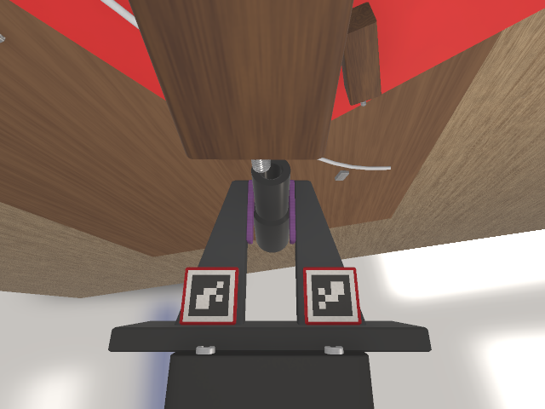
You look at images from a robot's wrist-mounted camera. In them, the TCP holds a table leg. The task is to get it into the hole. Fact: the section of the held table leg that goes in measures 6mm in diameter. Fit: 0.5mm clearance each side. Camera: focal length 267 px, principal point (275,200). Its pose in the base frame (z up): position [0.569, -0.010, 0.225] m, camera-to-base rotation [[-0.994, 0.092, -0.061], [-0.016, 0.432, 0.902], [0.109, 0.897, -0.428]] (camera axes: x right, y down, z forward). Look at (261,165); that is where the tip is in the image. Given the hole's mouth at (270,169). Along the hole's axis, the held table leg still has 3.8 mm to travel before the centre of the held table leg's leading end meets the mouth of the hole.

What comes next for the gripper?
Swing the table leg's back end 3 degrees further from the camera, pivoting on its tip. Move the table leg 3.1 mm to the right and 1.4 mm further from the camera. Then push it straight in.

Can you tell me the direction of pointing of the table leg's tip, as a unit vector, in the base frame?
[0.00, 1.00, 0.09]

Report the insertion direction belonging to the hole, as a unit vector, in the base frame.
[0.00, 0.99, 0.14]

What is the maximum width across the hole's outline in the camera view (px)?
21 px

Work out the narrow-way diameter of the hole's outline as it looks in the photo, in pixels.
16 px

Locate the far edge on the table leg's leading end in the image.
(261,158)

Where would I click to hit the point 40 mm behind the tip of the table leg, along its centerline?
(252,34)

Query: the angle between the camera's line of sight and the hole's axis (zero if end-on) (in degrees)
40 degrees

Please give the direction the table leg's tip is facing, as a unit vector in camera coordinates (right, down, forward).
[0.00, 0.51, 0.86]

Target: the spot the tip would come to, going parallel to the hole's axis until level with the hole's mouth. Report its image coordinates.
(261,173)

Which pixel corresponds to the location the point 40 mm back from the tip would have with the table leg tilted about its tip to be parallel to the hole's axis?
(252,28)
